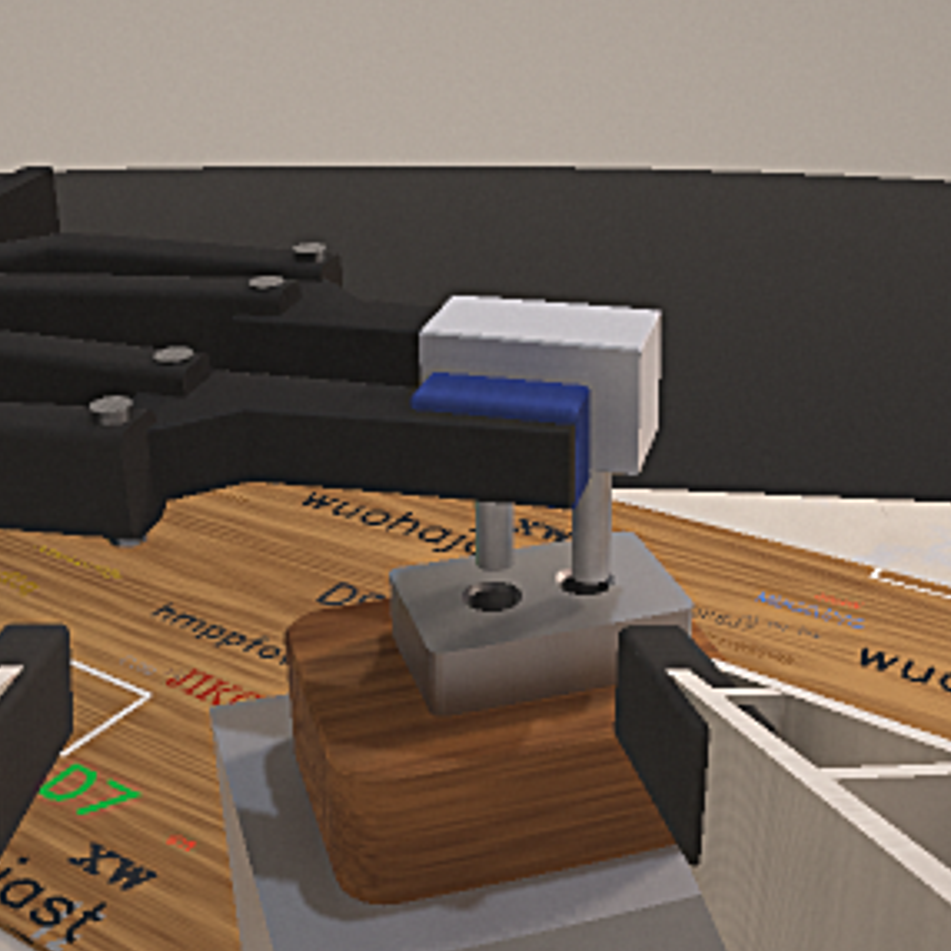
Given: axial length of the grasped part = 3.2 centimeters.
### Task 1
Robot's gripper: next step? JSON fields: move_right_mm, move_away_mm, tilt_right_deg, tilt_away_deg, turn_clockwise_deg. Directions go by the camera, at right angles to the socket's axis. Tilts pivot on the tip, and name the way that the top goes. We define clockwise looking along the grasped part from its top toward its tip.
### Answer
{"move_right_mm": -0.4, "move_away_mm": 0.2, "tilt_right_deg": 0, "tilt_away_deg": 0, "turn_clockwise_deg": -33}

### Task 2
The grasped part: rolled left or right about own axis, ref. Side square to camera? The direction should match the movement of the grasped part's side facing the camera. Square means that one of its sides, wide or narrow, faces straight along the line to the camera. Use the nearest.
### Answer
left
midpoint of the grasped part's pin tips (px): (542, 568)
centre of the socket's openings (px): (538, 588)
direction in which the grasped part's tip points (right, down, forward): [0.06, 0.90, 0.44]
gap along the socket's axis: 2.9 mm
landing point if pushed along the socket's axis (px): (542, 589)
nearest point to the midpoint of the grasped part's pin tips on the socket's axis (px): (538, 567)
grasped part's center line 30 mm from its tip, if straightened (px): (542, 335)
